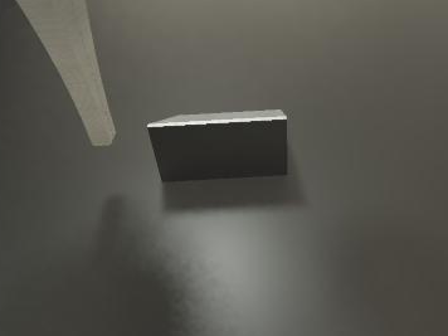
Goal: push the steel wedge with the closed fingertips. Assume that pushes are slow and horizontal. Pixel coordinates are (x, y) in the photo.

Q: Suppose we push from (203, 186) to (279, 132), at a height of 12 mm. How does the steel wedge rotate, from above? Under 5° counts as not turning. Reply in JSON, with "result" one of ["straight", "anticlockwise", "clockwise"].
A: {"result": "anticlockwise"}
